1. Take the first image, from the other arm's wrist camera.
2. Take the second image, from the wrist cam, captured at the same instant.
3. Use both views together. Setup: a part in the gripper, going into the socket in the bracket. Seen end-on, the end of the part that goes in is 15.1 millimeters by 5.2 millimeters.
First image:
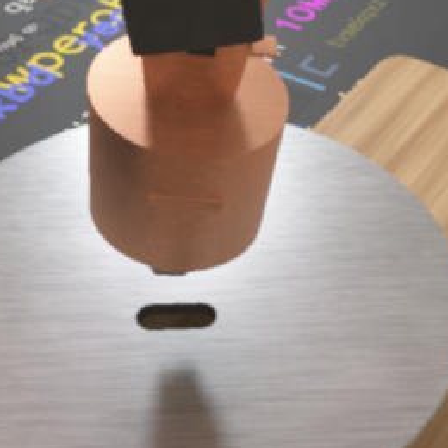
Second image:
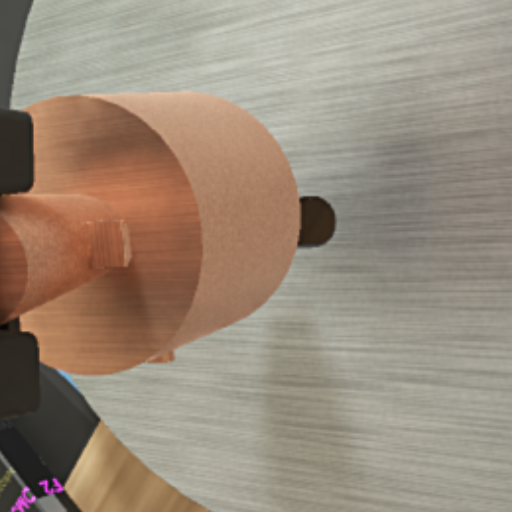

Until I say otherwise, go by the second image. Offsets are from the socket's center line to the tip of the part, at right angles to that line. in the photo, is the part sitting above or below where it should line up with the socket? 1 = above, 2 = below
1

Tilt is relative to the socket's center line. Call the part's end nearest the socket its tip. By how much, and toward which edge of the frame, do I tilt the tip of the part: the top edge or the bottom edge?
4° toward the bottom edge

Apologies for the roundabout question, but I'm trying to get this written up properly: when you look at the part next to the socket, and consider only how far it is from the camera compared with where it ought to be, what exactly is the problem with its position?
It's too far from the camera

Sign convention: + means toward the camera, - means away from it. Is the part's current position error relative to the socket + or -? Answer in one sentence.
The error is -.

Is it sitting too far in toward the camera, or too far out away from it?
Too far out away from it

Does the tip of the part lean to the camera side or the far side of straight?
It leans to the far side, by 8°.

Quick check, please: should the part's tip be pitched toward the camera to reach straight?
Yes

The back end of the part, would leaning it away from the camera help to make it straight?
Yes
